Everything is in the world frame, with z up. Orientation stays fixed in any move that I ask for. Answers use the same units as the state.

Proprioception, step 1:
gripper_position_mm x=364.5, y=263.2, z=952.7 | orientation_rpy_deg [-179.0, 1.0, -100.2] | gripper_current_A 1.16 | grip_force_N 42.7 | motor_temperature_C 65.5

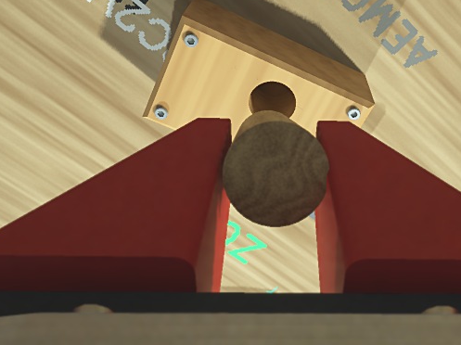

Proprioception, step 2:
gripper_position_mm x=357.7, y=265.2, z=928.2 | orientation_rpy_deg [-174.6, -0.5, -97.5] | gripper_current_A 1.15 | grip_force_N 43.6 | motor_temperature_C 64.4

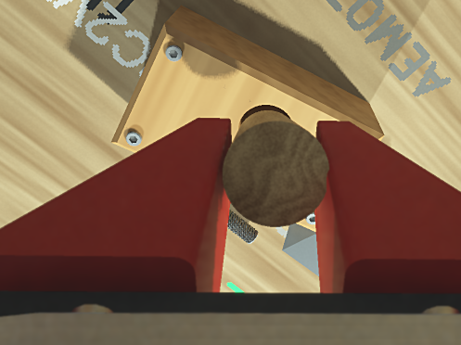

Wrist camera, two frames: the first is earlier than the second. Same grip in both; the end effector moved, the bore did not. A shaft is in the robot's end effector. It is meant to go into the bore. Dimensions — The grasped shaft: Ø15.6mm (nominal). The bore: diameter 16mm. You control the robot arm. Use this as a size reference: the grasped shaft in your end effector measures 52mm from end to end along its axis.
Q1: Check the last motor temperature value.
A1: 64.4 C

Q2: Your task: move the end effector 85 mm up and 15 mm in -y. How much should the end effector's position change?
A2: x=0.0, y=-15.0, z=85.0

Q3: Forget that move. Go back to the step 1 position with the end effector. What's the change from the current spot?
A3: x=6.8, y=-2.0, z=24.5
